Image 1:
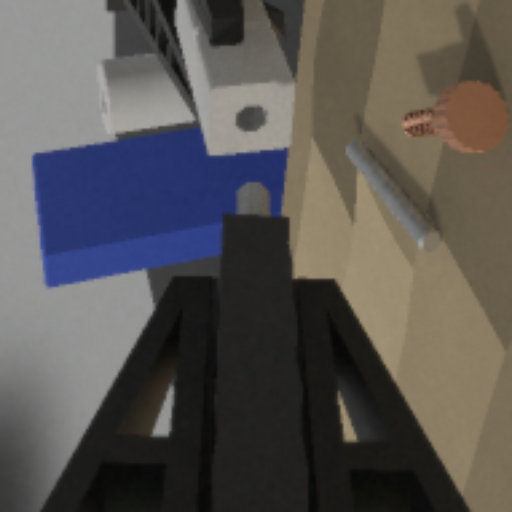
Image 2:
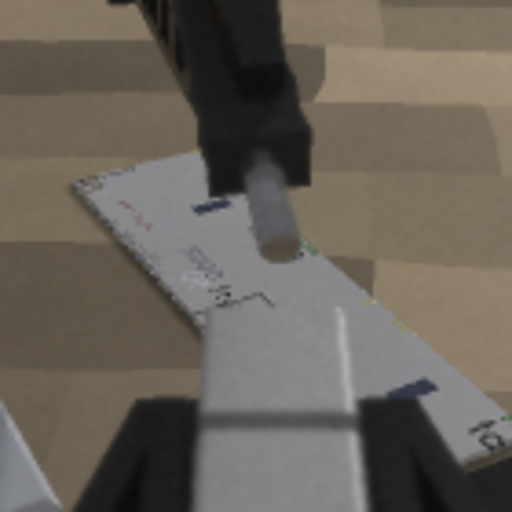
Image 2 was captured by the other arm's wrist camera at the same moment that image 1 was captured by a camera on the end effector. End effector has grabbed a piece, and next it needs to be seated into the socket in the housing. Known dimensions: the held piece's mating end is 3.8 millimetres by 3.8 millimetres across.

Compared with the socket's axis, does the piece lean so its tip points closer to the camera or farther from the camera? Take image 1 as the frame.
farther
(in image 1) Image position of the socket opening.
(251, 118)
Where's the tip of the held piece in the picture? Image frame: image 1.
(253, 195)
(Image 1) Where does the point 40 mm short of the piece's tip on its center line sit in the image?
(256, 499)
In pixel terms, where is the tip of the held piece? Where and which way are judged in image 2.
(280, 248)
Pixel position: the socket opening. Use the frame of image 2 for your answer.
(275, 368)
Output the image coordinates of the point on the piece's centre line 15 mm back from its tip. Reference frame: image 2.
(253, 137)
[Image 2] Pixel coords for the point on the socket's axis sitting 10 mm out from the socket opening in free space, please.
(273, 292)
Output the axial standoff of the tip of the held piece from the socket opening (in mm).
12.8 mm
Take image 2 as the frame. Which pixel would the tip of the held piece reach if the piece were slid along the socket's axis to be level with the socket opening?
(283, 340)
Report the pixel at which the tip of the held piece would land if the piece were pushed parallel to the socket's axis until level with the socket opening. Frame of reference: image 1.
(232, 124)
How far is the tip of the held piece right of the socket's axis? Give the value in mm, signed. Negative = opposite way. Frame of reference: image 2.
+0.8
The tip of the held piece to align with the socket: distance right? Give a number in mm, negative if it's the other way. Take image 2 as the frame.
-0.8
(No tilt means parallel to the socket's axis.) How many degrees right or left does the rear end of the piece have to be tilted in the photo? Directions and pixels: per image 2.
10° right.
